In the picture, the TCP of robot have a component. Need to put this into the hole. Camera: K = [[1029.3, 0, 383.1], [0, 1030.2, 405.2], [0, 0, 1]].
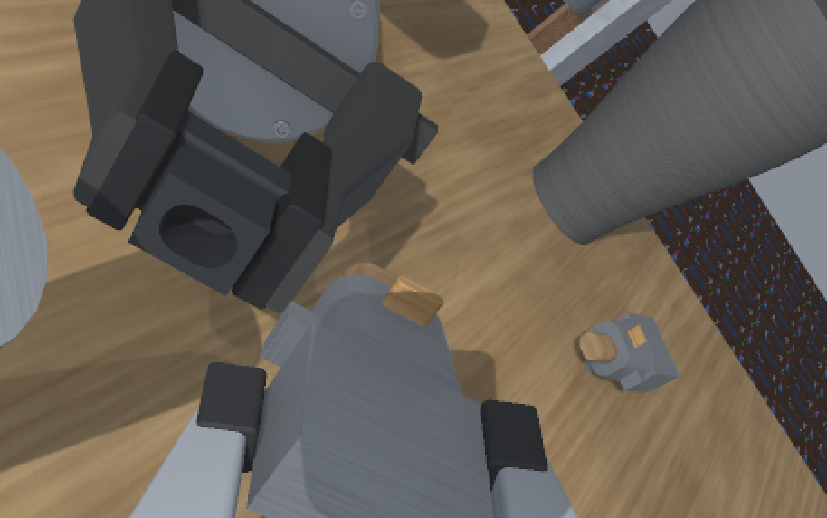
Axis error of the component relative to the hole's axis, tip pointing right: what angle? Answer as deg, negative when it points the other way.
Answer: -0.9
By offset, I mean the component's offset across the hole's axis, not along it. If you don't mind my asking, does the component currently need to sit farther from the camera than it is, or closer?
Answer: closer
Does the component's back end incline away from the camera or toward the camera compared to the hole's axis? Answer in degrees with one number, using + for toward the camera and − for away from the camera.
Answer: -2.1
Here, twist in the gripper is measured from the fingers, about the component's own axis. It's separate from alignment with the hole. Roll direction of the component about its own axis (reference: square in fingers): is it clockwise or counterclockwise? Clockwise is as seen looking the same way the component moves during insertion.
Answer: clockwise
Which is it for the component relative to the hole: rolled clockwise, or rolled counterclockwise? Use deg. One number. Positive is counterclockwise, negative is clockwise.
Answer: +2.6
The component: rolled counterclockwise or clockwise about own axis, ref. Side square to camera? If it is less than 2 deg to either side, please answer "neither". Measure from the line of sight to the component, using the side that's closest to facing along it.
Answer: clockwise
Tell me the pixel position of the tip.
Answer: [373, 287]
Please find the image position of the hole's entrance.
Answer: [198, 237]
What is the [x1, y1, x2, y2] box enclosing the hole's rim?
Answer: [159, 205, 237, 267]
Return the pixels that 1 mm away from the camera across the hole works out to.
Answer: 5.0
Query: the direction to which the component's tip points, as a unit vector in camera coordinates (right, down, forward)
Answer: [0.00, -0.63, 0.78]
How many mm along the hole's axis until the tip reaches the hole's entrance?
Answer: 2.3 mm
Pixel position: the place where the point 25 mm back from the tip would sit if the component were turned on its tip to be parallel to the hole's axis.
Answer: [371, 367]
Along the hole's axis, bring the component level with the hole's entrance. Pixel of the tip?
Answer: [374, 281]
